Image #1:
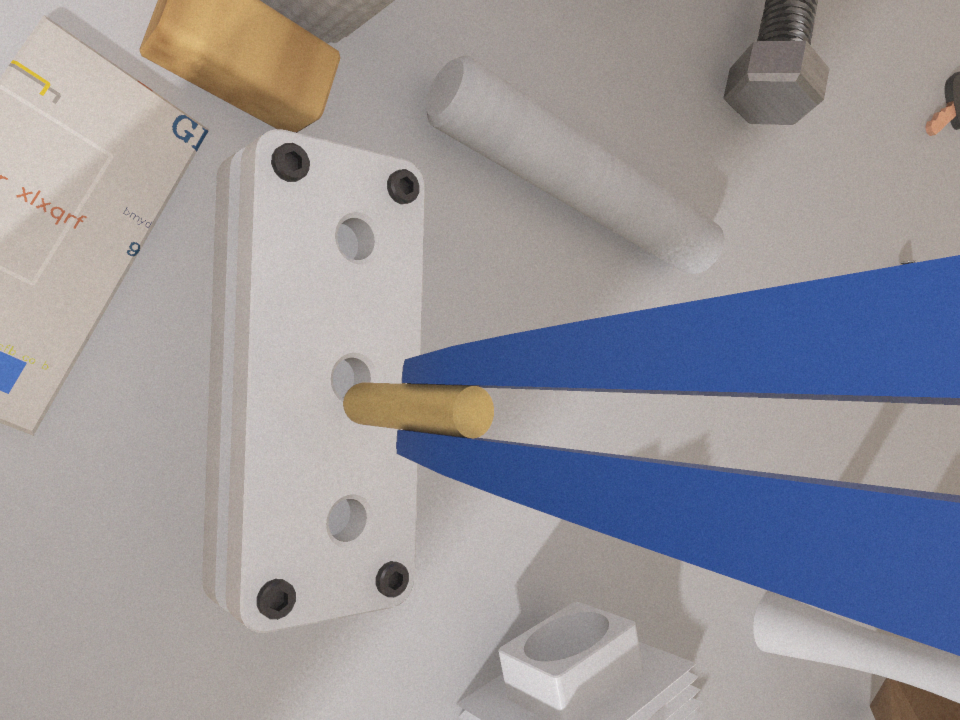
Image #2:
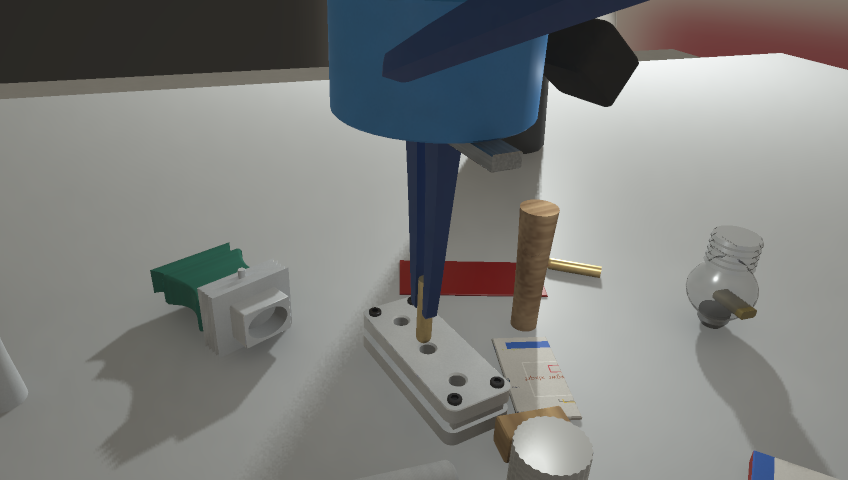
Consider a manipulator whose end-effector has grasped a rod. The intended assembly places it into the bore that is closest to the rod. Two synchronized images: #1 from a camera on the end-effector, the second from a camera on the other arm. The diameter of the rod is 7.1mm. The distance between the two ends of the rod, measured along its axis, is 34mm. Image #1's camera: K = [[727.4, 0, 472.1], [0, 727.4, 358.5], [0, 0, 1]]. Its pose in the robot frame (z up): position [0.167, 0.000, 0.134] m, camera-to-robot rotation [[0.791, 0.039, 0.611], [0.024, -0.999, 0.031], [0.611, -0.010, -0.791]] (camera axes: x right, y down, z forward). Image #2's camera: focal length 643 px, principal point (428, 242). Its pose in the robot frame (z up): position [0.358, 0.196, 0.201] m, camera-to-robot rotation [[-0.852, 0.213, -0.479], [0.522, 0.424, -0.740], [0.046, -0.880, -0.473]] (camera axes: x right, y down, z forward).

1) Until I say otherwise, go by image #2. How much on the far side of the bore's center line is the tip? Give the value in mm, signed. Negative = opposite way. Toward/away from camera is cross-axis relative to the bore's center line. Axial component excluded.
3.6
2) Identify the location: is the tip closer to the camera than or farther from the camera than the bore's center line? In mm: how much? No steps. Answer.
farther, 3.6 mm
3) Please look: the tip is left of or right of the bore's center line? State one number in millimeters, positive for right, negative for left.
-2.0
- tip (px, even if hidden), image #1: (354, 402)
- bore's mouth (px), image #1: (354, 378)
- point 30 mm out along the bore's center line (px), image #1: (457, 381)
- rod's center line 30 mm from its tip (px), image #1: (458, 410)
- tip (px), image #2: (423, 341)
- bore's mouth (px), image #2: (427, 348)
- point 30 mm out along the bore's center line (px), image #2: (430, 292)
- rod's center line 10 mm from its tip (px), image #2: (424, 323)
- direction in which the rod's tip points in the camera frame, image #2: [-0.05, 0.88, 0.47]
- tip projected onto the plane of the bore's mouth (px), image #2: (423, 342)
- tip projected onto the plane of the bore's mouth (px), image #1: (352, 402)
